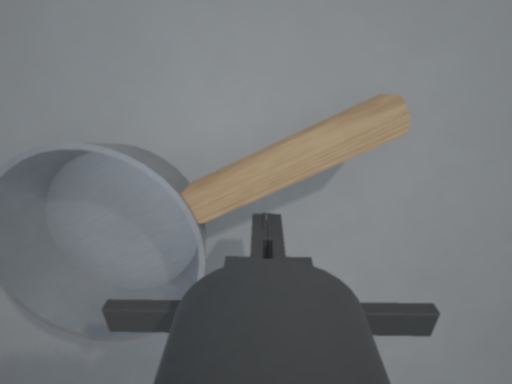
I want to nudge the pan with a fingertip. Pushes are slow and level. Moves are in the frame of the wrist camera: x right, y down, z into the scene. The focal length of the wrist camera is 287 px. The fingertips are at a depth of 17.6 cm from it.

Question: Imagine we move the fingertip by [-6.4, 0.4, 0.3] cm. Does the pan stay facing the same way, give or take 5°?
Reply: Yes.

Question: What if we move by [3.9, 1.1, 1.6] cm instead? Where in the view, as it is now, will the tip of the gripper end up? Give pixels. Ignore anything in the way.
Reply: [323, 239]
